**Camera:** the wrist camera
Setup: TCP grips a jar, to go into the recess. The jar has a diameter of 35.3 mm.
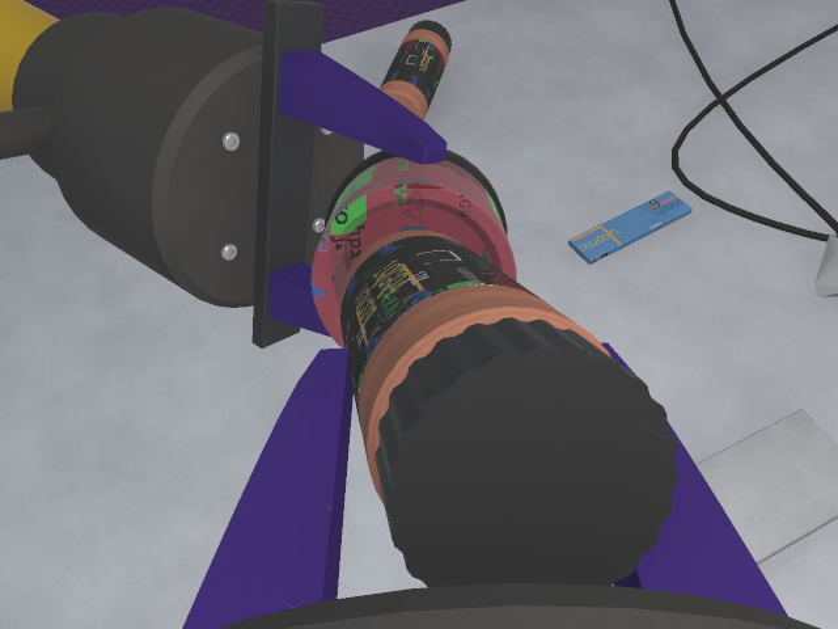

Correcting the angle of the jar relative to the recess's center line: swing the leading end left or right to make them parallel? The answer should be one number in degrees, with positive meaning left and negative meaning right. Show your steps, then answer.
Leading end at [414, 304]
50 mm back along its center line: [461, 376]
If it were straight, that would be at [410, 422]
The difference has a component of 49.0 px right
At about 6.09 px/mm, that's 49.0 / 6.09 = 8.0 mm
Its tail end leans asin(8.0 / 50) = 9° that way, so its leading end points left
So: -9

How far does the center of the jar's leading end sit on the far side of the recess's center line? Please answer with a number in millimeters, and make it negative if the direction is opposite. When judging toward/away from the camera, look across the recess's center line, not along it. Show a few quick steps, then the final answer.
Leading end at [414, 304], recess at [413, 286]
Gap along the axis ≈ 3.8 mm
Pushed straight in, it lands at [414, 298]
Its miss has a component of 12.2 px farther from the camera
Scale that way ≈ 3.94 px/mm
Offset = 12.2 / 3.94 = 3.1 mm
So: 3.1

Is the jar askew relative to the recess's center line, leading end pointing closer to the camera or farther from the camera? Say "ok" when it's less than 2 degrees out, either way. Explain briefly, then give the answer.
Leading end at [414, 304]
50 mm back along its center line: [461, 376]
If it were straight, that would be at [410, 422]
The difference has a component of 43.8 px closer to the camera
At about 5.27 px/mm, that's 43.8 / 5.27 = 8.3 mm
Its tail end leans asin(8.3 / 50) = 10° that way, so its leading end points farther from the camera
So: farther

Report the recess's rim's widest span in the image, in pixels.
161

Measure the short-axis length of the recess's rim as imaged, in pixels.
150

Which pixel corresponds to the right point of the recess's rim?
[494, 289]

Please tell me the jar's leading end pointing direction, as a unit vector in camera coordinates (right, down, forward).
[-0.16, -0.25, 0.96]

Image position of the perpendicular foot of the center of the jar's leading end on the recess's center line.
[413, 292]
